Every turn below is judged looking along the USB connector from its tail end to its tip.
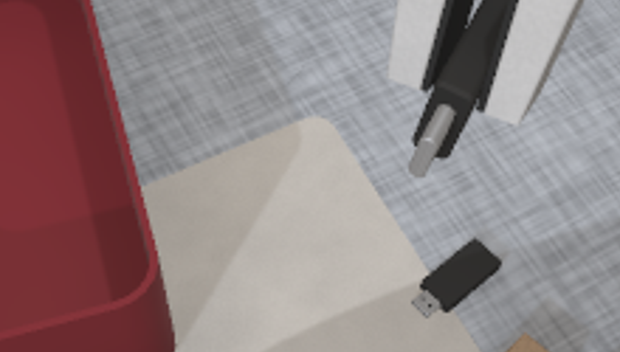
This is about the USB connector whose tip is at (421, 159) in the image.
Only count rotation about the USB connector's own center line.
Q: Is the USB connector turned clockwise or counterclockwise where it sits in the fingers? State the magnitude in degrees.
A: counterclockwise, 9°

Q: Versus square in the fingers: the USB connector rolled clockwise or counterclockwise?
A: counterclockwise
